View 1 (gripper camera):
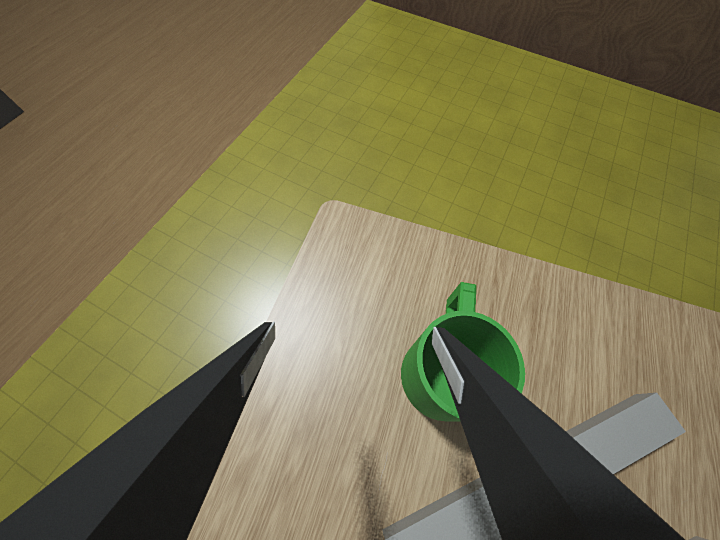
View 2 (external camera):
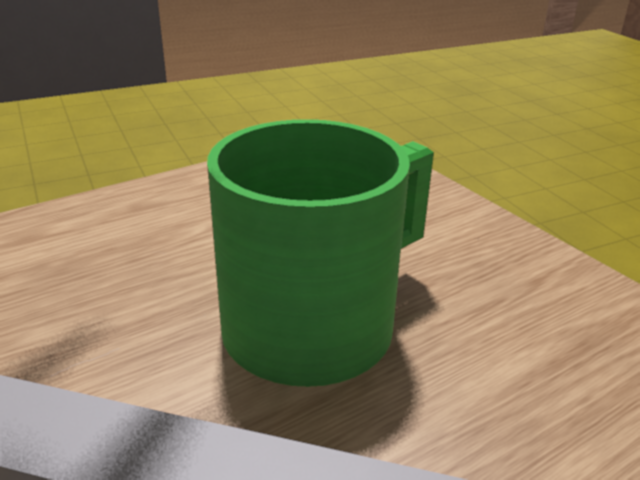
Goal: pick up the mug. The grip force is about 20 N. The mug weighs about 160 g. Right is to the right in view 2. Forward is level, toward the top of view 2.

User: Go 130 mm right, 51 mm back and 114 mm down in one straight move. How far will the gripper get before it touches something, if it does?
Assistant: About 144 mm
